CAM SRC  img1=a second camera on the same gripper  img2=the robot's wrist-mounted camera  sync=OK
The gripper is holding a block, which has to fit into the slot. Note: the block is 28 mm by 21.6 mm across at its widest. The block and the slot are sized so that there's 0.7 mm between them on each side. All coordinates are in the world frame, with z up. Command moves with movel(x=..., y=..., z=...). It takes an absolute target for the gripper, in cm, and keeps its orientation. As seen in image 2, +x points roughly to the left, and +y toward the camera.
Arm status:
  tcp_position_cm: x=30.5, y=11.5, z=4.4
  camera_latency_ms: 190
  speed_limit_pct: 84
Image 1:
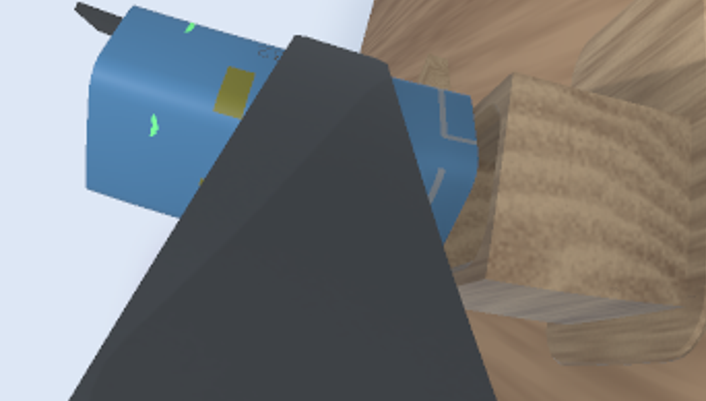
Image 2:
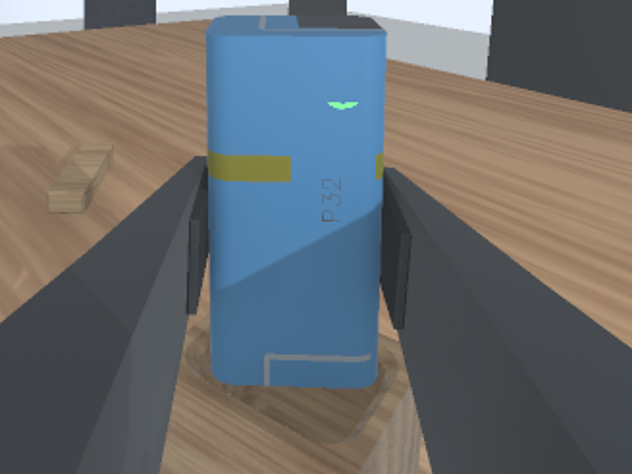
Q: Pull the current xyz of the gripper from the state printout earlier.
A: x=30.5, y=11.5, z=4.4
